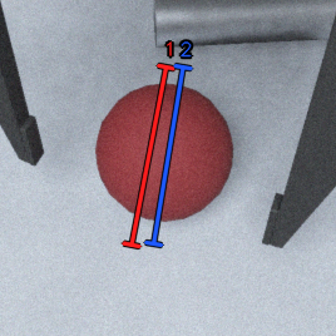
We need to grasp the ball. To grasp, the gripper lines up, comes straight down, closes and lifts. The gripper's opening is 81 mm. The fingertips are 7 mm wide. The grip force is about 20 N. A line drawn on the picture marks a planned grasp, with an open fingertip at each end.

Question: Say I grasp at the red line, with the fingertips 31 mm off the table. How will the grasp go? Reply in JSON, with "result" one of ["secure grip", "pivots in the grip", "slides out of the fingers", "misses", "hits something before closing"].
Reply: {"result": "secure grip"}
